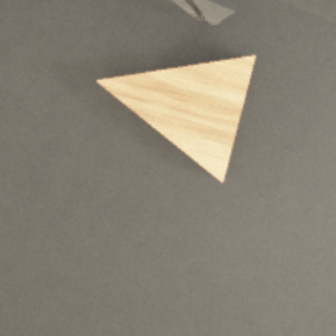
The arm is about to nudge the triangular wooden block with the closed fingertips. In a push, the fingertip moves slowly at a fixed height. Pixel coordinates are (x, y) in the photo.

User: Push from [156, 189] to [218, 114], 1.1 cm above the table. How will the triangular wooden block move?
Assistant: It slides, and turns counterclockwise by about 35° (seen from above).
